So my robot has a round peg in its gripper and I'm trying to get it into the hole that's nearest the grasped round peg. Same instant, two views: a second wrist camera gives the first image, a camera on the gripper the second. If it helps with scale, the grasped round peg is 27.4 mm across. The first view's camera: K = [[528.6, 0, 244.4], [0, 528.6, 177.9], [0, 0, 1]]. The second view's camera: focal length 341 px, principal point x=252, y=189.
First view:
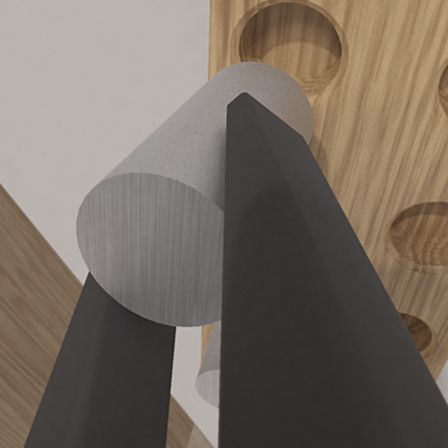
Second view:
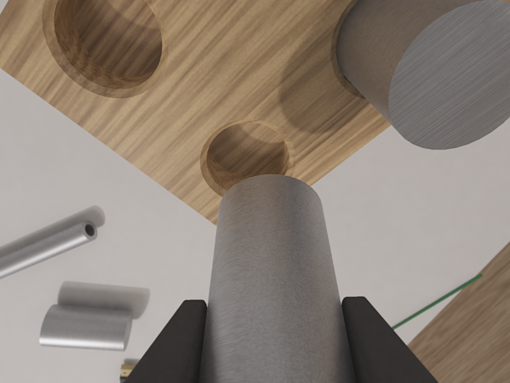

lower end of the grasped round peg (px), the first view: x=254, y=119
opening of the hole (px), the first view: x=288, y=57
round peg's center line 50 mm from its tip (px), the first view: x=168, y=243
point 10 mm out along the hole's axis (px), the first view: x=281, y=74
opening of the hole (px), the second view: x=248, y=164
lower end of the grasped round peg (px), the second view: x=270, y=213
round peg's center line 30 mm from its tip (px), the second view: x=274, y=322
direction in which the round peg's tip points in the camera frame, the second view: [0.01, -0.68, 0.73]
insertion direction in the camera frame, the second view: [-0.05, -0.56, 0.83]
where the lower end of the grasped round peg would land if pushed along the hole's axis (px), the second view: x=263, y=163
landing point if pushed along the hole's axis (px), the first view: x=274, y=67
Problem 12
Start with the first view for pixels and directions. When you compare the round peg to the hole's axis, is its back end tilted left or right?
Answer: left
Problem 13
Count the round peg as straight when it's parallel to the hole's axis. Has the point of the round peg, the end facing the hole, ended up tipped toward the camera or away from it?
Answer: Away from it
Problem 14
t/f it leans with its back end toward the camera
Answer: true
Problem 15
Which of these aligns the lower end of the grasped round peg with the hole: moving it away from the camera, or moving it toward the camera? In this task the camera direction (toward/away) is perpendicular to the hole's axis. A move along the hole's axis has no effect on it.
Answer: toward
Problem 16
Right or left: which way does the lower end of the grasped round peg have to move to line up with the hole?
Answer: right
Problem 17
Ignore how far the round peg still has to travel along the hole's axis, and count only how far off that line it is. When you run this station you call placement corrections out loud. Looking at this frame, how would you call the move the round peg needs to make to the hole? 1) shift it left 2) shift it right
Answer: 2
